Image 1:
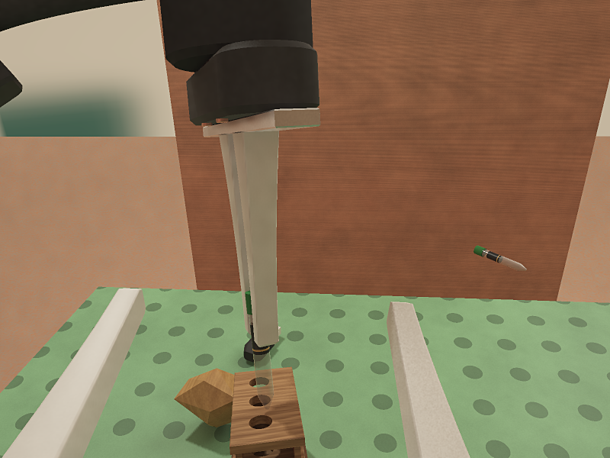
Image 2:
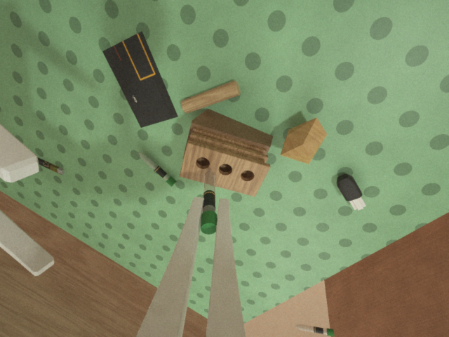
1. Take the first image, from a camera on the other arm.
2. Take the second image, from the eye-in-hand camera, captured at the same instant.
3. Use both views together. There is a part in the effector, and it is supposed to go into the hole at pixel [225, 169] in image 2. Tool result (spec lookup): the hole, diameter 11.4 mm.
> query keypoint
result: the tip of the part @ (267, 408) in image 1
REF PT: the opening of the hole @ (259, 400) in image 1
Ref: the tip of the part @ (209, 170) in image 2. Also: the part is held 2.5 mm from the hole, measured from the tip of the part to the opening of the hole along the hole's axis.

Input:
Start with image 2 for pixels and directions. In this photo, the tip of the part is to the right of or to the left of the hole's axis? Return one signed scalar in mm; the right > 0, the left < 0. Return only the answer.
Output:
-13
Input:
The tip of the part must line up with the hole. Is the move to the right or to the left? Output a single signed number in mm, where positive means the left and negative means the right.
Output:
-13
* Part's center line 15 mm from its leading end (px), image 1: (264, 379)
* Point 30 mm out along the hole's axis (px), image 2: (223, 193)
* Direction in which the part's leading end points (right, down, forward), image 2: [-0.07, -0.56, 0.83]
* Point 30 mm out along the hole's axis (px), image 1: (255, 347)
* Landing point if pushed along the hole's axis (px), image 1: (267, 413)
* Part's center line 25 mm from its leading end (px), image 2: (209, 190)
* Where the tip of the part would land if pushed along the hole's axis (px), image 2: (209, 169)
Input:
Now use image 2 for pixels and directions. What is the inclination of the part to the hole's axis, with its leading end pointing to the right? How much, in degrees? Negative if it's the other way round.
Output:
-6
